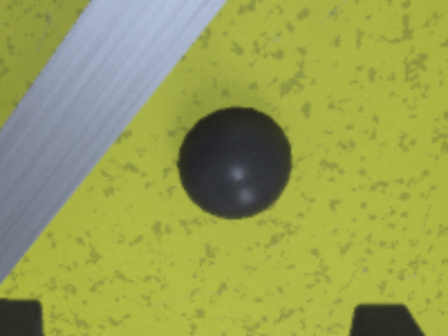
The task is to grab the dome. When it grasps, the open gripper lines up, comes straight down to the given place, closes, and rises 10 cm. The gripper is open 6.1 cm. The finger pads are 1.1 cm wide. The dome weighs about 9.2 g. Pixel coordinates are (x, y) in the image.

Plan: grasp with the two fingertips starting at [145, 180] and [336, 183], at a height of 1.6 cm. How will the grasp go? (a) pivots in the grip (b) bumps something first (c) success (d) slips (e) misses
d
